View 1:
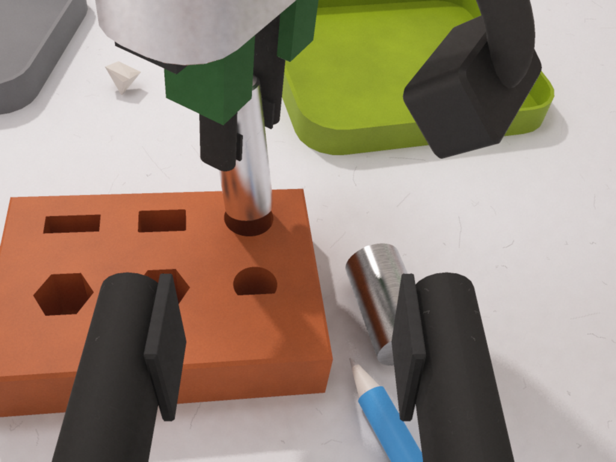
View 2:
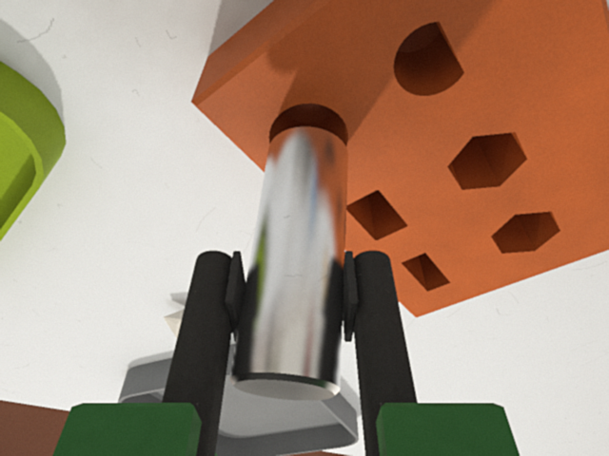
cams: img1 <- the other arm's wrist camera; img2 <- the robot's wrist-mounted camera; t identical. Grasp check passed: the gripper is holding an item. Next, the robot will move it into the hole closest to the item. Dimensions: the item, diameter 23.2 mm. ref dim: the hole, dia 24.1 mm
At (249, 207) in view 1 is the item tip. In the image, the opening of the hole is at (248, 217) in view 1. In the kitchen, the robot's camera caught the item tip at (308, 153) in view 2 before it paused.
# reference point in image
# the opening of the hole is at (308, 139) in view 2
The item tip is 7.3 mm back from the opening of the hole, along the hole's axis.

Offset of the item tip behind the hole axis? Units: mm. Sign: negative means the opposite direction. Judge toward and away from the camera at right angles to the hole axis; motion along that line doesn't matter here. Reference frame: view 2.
-0.2
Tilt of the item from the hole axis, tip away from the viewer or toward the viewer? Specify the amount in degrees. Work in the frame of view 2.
12 degrees toward
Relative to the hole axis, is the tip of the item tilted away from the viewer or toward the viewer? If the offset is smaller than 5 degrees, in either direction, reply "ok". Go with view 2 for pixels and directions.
toward
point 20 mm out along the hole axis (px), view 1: (249, 188)
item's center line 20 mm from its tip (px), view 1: (244, 172)
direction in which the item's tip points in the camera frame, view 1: [0.06, 0.77, 0.63]
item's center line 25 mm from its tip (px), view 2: (301, 225)
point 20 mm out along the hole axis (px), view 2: (309, 181)
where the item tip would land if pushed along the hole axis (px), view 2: (308, 138)
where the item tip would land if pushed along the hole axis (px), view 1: (249, 217)
